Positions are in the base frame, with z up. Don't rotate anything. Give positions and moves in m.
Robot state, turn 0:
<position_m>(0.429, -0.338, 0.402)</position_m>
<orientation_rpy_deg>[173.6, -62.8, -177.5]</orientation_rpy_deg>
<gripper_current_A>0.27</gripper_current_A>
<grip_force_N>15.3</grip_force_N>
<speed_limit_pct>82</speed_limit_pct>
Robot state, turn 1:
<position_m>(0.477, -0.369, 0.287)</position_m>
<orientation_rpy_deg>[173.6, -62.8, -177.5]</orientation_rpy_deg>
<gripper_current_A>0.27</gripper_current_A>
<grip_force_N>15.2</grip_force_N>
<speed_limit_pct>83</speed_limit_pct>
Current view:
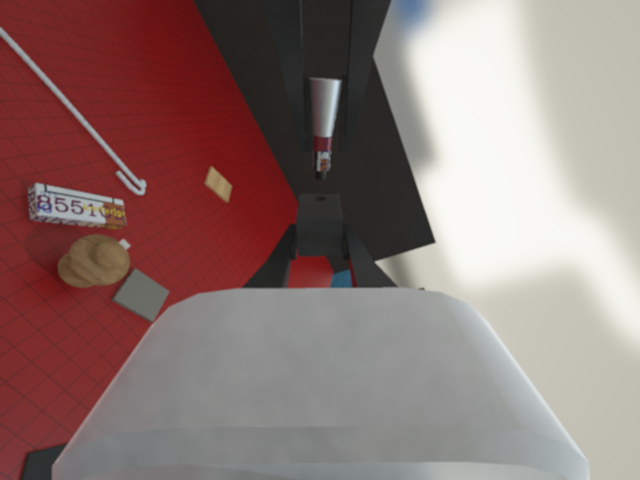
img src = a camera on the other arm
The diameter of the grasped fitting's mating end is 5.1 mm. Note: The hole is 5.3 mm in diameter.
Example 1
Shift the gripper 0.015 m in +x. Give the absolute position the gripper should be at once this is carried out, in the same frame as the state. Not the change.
(0.492, -0.369, 0.287)

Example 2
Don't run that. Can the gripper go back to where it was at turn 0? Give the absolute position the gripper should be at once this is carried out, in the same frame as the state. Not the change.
(0.429, -0.338, 0.402)
